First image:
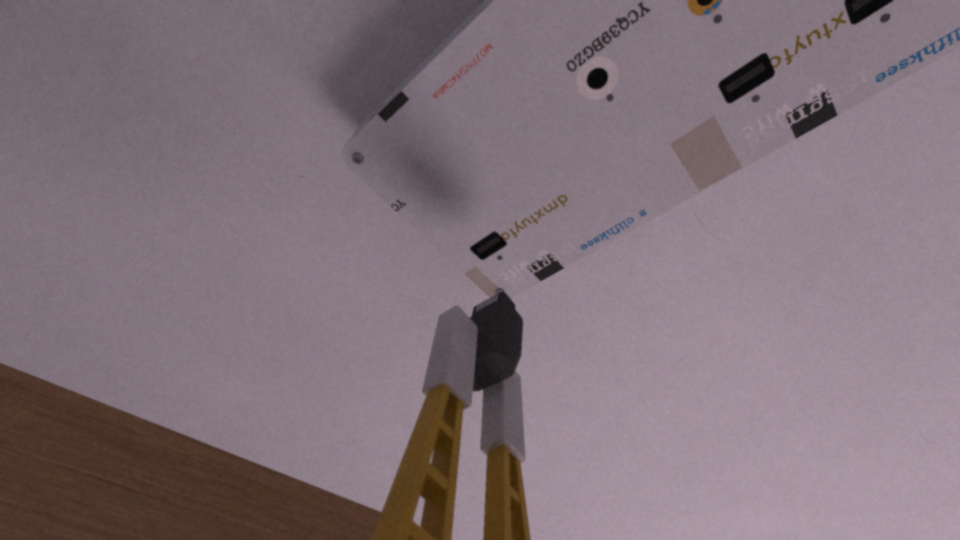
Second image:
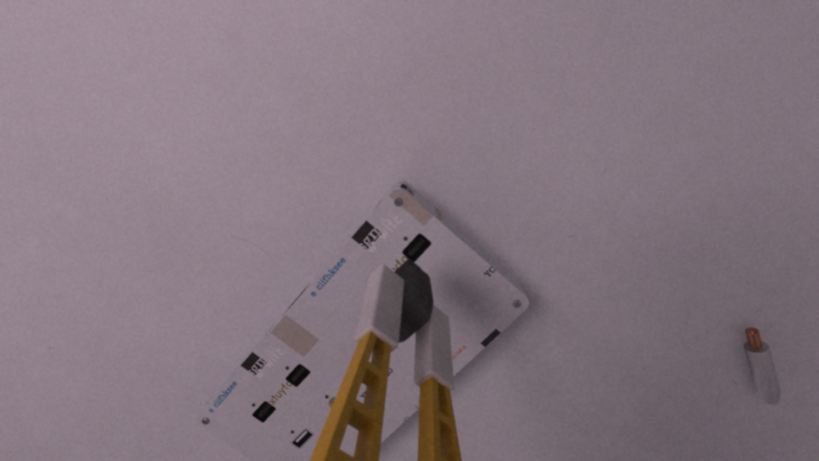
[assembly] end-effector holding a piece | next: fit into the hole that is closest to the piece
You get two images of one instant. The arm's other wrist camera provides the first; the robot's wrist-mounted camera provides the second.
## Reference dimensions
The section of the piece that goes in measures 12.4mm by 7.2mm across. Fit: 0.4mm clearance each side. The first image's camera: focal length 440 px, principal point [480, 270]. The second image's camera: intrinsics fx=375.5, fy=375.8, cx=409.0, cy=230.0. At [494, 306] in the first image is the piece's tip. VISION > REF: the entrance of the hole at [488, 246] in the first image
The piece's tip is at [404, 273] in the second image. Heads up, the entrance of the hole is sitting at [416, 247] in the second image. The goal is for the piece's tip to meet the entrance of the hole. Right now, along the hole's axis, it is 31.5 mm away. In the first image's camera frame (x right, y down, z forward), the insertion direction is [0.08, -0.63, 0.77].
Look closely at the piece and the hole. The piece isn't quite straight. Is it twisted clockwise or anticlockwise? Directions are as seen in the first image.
clockwise
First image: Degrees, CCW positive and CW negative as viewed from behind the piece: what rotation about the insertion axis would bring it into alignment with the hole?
3.4°
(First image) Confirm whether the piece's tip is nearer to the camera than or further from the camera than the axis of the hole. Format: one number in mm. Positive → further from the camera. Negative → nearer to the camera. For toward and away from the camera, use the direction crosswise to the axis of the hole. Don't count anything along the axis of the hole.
0.4
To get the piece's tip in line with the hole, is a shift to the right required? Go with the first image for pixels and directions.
No
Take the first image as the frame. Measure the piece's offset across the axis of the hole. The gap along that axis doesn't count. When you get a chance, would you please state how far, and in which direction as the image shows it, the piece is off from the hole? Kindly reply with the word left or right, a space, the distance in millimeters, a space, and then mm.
right 3.9 mm
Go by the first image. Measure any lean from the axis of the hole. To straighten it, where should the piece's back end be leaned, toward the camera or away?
It should be leaned away from the camera.
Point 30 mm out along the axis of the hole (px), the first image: [482, 301]
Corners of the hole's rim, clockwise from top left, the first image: [468, 248], [495, 230], [508, 244], [481, 261]
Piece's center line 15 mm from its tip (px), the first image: [489, 336]
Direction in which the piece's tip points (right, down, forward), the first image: [0.12, -0.51, 0.85]
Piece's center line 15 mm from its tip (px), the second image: [405, 296]
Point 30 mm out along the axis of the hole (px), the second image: [414, 272]
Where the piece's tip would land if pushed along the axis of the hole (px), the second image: [408, 247]
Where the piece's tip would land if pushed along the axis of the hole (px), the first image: [498, 247]
